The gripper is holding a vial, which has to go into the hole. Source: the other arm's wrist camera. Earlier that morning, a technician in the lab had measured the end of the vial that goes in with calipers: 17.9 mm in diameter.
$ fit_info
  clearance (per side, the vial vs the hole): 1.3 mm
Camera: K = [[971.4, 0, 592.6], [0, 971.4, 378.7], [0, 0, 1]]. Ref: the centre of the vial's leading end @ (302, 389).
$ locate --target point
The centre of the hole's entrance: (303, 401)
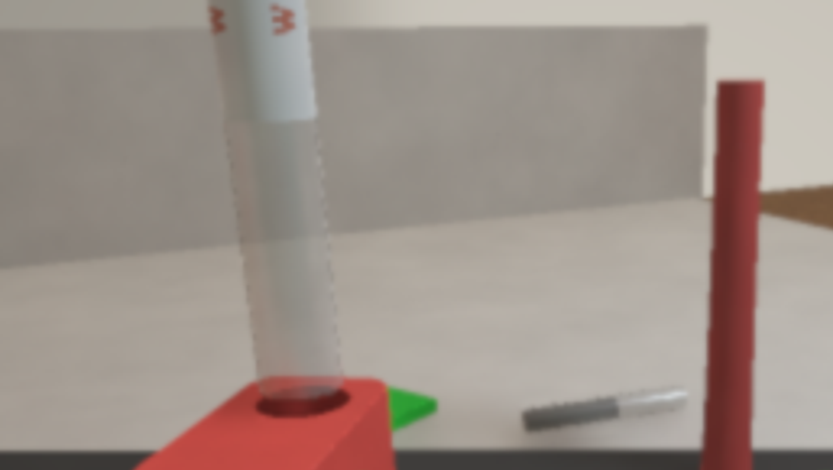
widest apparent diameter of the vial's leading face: 76 px
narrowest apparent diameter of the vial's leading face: 24 px
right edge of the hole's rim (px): (350, 396)
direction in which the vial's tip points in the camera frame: [0.01, 0.94, 0.33]
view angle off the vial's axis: 71°
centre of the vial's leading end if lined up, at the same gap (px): (302, 389)
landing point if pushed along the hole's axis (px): (303, 401)
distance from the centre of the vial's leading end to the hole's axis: 0.0 mm
